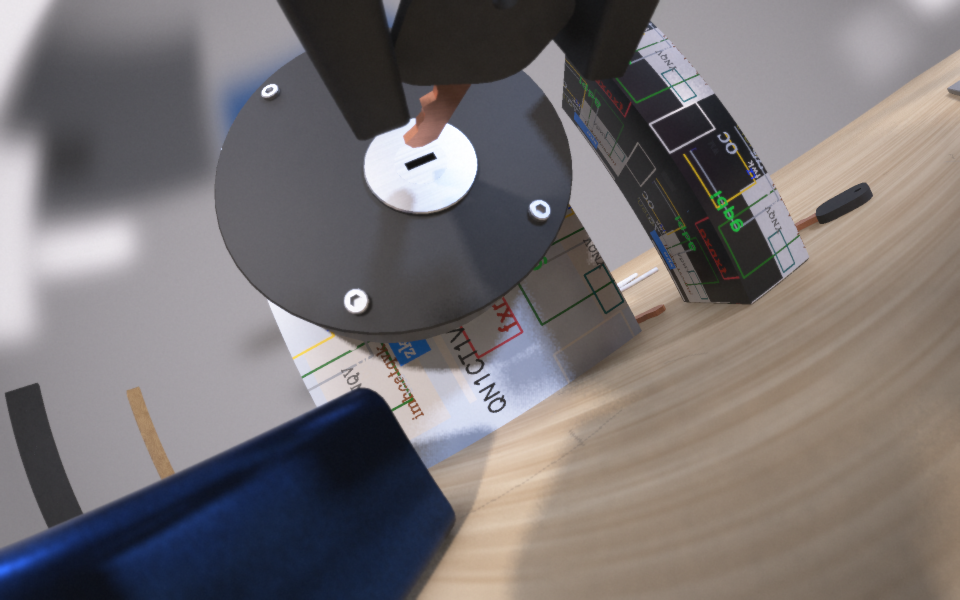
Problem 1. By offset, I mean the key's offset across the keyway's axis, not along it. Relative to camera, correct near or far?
Far
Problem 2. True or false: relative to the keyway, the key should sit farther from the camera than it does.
True
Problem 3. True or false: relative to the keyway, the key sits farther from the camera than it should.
False
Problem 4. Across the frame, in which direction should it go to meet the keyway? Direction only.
right
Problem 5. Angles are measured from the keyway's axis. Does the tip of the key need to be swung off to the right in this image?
Yes.
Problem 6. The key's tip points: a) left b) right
a
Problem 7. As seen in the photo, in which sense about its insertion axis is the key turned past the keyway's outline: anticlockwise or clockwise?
clockwise
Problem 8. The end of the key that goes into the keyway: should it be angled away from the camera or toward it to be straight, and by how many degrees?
Toward the camera, 4°
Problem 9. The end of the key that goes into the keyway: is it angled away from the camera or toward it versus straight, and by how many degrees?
Away from the camera, 4°
